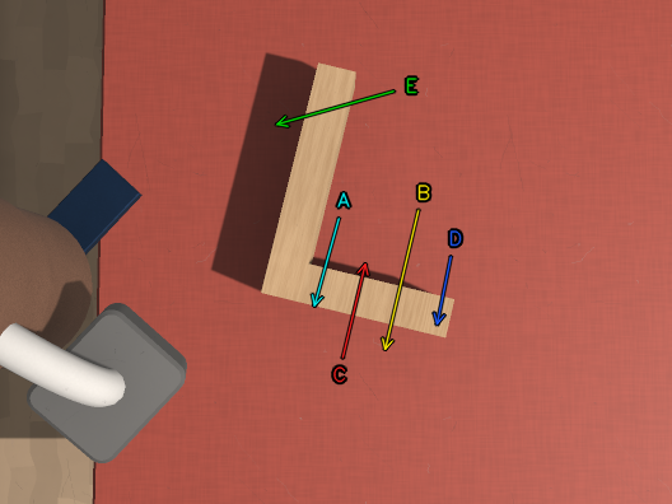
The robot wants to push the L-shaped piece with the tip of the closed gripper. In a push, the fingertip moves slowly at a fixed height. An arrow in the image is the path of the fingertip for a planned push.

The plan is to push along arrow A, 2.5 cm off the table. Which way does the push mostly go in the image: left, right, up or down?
down

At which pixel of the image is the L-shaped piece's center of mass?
(335, 229)

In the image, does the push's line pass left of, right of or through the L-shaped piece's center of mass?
Through it

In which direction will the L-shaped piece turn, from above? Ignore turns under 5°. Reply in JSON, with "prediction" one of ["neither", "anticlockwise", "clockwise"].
{"prediction": "neither"}
